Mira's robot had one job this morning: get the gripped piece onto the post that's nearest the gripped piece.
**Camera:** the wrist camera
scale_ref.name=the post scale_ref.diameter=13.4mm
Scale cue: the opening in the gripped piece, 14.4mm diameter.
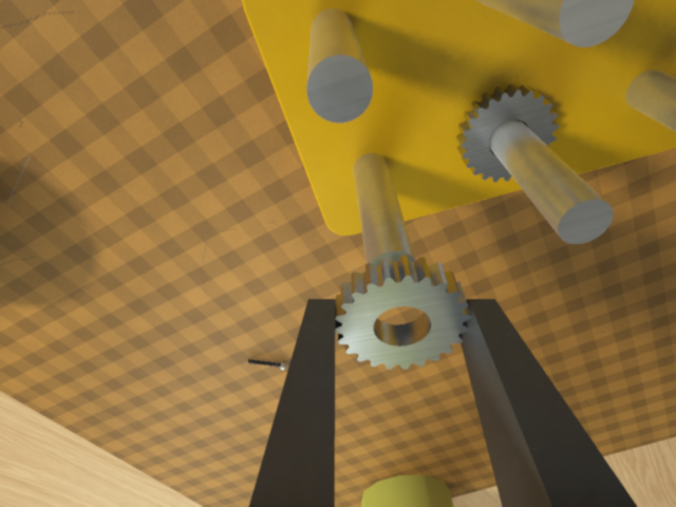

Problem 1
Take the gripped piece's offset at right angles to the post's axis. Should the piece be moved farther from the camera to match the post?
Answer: No

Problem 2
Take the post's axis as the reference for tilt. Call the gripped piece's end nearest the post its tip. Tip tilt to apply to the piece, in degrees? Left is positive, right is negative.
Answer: +2°

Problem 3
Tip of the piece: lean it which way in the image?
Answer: Left

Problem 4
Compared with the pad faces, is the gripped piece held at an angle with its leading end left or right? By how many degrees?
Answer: 0 deg
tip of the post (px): (392, 271)
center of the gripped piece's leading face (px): (398, 305)
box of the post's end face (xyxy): [368, 251, 417, 289]
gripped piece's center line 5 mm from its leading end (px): (400, 319)
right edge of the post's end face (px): (417, 266)
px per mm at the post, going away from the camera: 2.8
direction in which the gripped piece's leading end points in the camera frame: [0.00, -0.61, 0.79]
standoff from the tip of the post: 7.7 mm
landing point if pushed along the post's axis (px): (394, 286)
